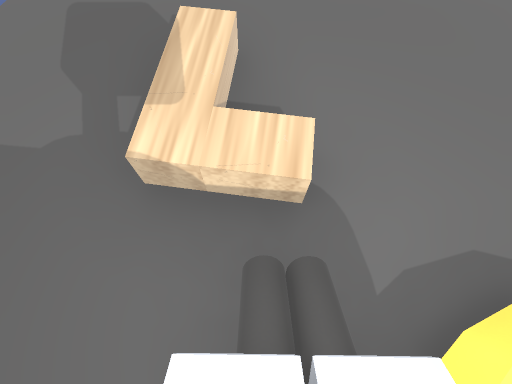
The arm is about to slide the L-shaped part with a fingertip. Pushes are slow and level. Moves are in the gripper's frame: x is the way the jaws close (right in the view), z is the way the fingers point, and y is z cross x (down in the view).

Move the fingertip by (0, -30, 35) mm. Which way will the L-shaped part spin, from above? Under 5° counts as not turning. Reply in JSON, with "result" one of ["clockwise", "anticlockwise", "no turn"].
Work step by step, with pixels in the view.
The push goes from (284, 276) to (280, 149).
In the view, it goes mostly up.
The center of mass is at (212, 111). Projected to the push's height, it's at (211, 104).
The push's line passes right of the center of mass.
Pushing up, right of the center of mass, turns it counterclockwise.
Answer: {"result": "anticlockwise"}
